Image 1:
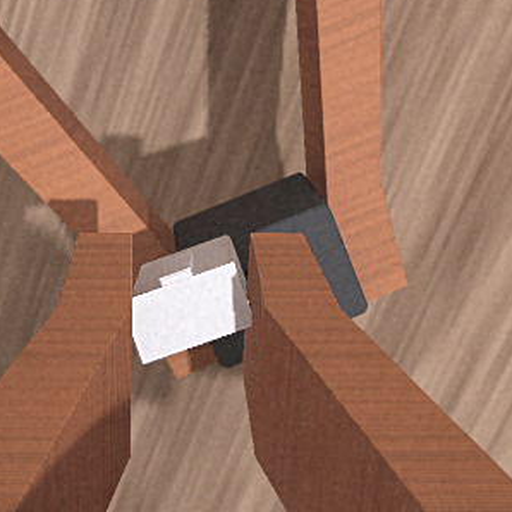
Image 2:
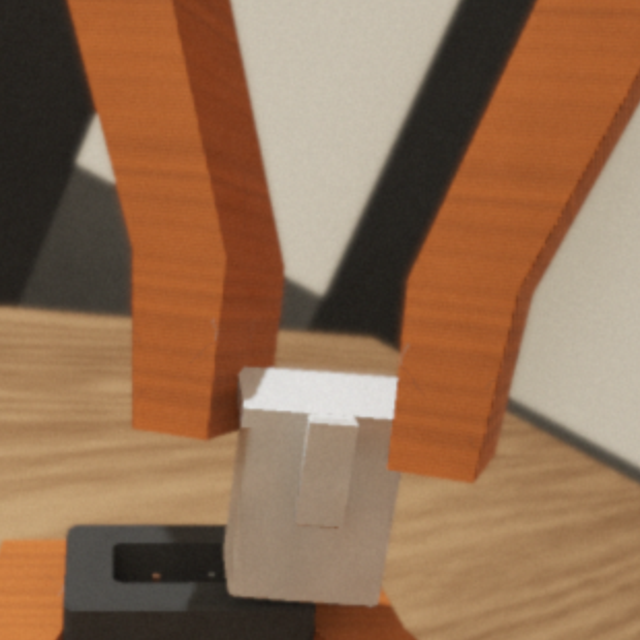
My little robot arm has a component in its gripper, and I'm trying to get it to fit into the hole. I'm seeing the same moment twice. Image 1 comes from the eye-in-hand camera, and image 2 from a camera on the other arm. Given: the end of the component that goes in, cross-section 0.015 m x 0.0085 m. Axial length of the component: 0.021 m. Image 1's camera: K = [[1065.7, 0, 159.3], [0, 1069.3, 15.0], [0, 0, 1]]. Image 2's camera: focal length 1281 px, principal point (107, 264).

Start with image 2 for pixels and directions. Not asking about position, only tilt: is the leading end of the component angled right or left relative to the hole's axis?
left
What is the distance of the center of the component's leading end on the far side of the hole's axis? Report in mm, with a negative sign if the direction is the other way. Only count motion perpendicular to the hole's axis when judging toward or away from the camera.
-6
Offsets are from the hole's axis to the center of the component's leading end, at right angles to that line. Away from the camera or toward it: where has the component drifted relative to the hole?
Toward it
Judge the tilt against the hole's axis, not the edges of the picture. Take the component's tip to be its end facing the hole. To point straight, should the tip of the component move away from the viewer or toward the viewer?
toward
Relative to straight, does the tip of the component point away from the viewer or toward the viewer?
away
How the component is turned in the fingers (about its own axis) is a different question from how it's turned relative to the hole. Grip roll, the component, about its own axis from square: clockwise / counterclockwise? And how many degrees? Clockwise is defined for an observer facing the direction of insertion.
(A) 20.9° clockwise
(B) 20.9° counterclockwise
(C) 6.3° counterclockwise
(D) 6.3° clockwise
B
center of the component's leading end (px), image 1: (193, 275)
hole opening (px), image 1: (274, 287)
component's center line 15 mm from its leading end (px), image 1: (189, 301)
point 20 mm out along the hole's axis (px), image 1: (295, 335)
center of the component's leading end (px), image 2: (298, 578)
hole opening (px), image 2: (184, 562)
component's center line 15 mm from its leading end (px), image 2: (318, 448)
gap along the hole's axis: 2 mm
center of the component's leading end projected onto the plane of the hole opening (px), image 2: (297, 597)
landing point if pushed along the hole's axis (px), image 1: (192, 270)
